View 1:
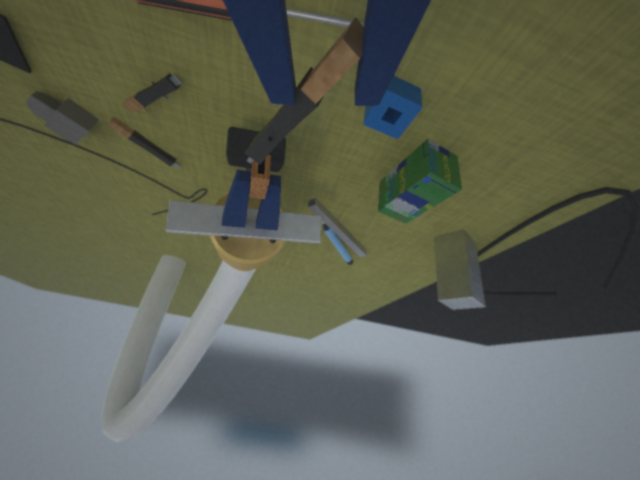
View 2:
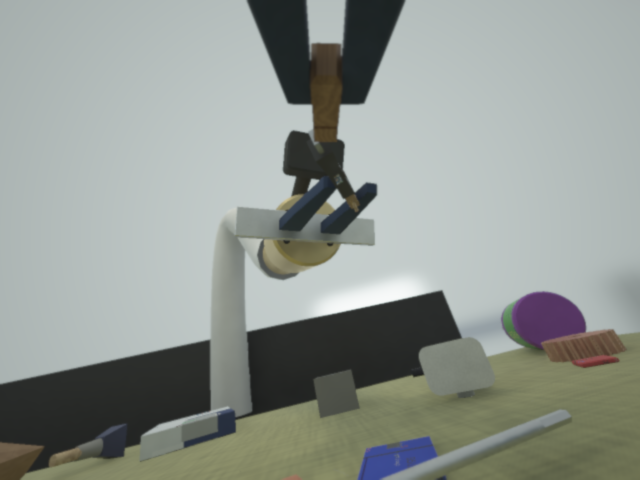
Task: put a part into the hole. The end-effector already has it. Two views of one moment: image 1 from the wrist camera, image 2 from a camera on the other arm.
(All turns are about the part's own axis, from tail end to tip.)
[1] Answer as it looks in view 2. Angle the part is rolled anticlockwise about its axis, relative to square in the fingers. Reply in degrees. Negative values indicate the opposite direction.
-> 24
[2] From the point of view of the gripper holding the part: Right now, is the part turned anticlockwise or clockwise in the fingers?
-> Clockwise
